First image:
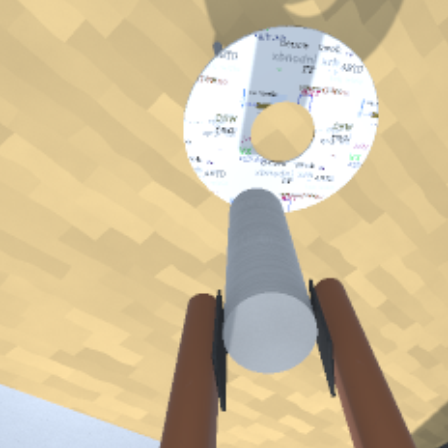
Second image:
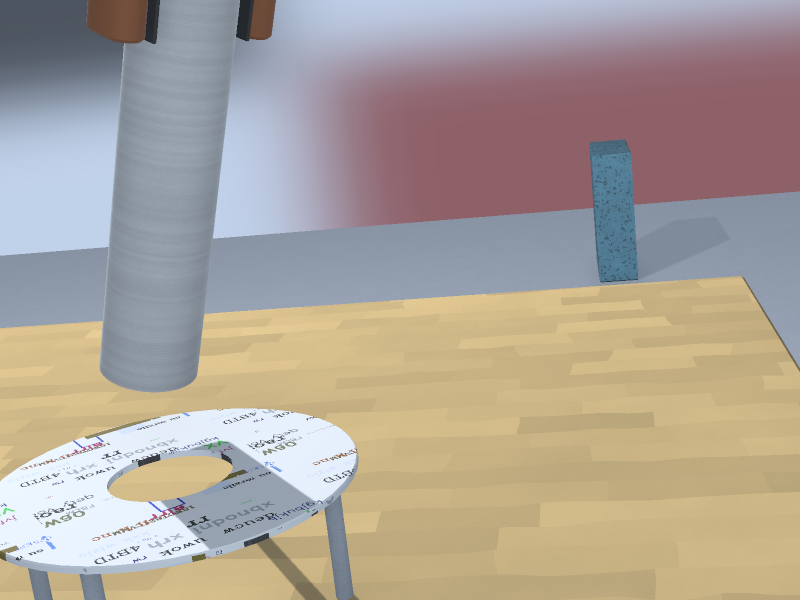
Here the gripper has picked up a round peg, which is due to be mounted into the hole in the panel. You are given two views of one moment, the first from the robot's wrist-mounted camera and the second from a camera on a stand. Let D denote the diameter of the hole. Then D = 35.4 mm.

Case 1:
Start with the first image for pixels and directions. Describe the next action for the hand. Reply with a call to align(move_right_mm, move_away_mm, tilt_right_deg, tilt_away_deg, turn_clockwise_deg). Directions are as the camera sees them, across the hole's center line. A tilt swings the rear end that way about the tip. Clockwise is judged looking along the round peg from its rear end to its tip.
align(27.7, -30.6, 1, 18, 0)

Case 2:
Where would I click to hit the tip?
(256, 214)

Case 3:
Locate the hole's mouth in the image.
(283, 133)

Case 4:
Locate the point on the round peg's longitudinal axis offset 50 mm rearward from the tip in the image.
(260, 249)

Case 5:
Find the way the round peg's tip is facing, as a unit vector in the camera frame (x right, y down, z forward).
[-0.08, -0.38, 0.92]

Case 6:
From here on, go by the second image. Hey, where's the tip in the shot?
(148, 368)

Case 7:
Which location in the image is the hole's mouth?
(170, 474)

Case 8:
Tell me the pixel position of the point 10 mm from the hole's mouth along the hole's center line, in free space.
(165, 441)

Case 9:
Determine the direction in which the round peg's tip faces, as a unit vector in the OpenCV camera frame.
[-0.17, 0.90, 0.39]

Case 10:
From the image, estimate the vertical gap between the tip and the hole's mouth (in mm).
19.6 mm

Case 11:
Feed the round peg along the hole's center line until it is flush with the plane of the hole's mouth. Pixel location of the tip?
(158, 427)

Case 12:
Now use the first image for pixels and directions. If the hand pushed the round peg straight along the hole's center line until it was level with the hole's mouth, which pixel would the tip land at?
(251, 195)
